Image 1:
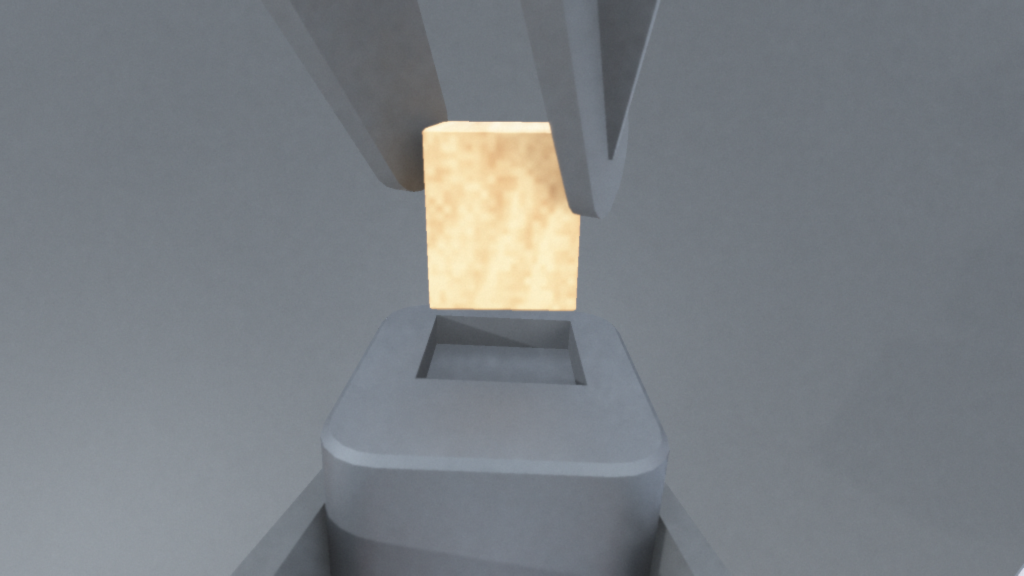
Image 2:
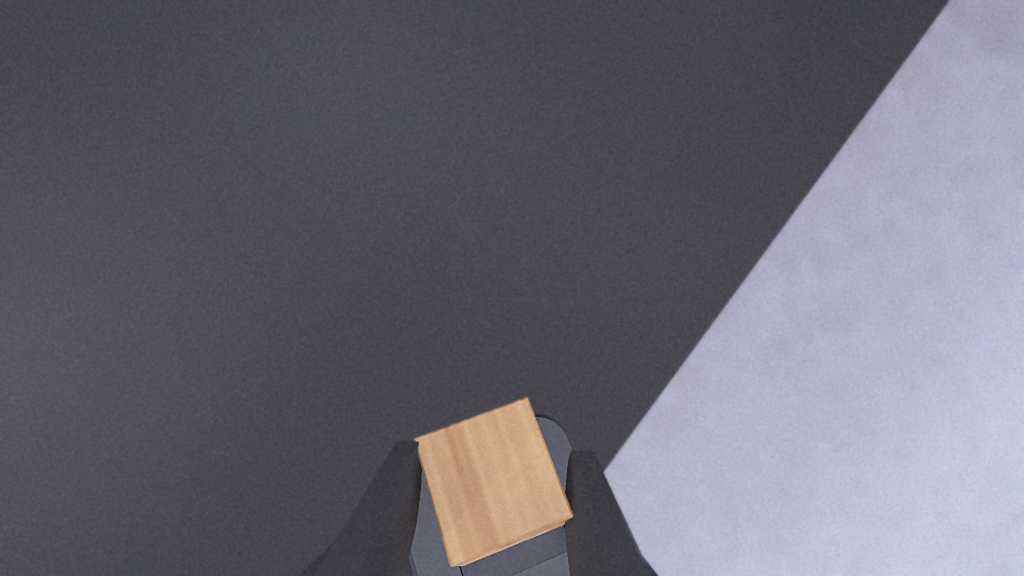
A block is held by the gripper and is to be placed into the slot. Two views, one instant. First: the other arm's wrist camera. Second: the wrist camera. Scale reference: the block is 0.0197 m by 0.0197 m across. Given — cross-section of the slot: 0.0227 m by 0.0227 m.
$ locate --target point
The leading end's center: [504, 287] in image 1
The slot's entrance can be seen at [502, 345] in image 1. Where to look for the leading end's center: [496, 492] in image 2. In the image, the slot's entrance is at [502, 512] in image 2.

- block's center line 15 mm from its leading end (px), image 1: [505, 188]
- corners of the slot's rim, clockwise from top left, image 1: [436, 315], [570, 320], [587, 385], [415, 378]
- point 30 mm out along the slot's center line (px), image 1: [512, 141]
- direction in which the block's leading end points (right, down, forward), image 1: [-0.01, 0.95, 0.32]
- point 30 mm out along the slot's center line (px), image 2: [503, 494]
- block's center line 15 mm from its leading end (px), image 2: [493, 483]
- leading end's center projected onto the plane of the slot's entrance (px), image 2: [496, 498]
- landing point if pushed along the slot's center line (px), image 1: [502, 337]
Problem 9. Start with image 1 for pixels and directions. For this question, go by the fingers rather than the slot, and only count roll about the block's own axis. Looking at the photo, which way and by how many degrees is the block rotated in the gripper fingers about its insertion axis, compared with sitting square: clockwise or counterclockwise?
counterclockwise, 23°
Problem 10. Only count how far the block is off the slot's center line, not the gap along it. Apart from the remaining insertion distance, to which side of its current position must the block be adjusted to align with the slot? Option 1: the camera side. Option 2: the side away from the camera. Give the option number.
1
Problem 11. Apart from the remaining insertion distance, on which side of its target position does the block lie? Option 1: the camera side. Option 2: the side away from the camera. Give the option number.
2
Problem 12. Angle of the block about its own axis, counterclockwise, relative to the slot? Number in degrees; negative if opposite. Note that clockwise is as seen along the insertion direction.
-1
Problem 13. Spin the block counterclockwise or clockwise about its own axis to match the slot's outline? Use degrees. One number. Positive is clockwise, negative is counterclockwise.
-1
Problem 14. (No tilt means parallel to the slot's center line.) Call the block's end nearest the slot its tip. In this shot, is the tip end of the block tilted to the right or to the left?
It's tilted to the right.
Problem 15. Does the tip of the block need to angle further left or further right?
Further left
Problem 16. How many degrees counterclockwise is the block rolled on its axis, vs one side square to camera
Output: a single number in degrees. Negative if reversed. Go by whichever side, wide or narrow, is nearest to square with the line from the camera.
-1
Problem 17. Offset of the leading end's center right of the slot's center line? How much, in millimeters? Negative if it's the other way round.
0
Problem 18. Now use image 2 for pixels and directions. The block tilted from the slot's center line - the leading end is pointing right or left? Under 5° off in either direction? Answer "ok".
ok
